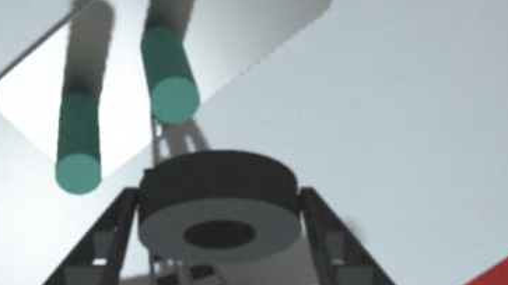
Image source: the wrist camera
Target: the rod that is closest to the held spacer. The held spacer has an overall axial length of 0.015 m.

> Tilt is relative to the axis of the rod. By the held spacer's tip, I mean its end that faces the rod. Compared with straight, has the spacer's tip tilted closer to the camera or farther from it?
Closer to the camera.

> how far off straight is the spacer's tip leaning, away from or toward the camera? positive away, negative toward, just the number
-27.3°

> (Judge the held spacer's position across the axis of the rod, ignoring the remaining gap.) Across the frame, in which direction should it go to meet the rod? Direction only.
left

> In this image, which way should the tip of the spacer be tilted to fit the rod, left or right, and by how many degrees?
Left, 12.4 degrees

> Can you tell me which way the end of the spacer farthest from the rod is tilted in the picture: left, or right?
Left

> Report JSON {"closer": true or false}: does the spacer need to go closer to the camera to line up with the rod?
{"closer": false}

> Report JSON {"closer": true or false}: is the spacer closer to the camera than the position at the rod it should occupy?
{"closer": true}
